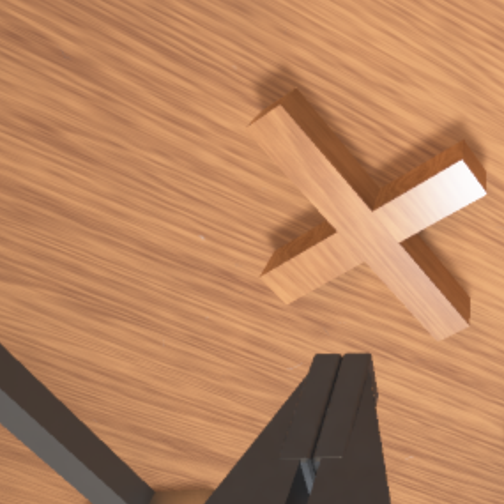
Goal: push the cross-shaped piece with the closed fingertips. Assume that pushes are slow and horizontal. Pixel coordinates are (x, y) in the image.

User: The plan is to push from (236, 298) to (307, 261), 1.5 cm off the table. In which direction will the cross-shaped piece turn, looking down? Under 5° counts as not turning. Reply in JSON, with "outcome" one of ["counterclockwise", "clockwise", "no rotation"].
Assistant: {"outcome": "no rotation"}
